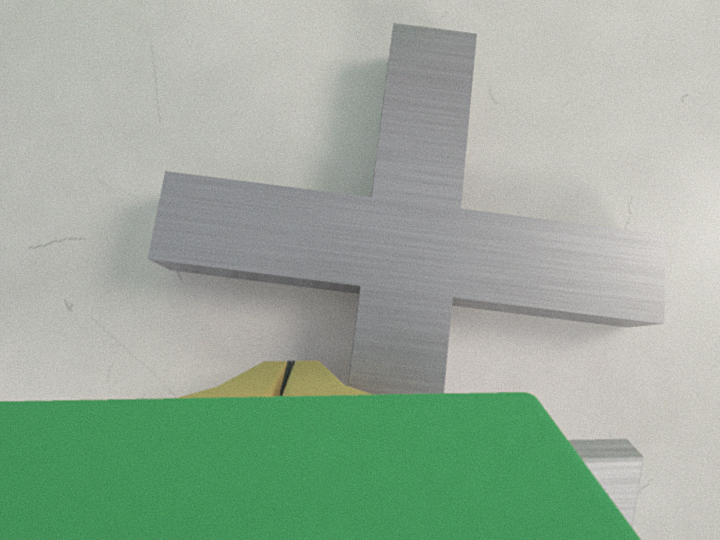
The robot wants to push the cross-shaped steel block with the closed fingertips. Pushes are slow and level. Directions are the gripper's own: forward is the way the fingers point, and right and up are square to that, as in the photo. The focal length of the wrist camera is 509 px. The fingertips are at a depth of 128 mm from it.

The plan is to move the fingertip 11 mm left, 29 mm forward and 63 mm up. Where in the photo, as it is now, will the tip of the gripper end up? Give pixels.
(254, 128)

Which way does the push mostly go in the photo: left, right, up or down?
up

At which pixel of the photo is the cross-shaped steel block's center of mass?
(407, 253)

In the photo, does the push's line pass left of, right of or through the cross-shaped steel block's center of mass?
Left of it

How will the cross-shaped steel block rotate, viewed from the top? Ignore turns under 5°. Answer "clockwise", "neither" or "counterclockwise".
clockwise

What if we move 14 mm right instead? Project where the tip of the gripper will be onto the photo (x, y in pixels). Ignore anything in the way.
(348, 383)

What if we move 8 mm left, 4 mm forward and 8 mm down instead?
(265, 407)
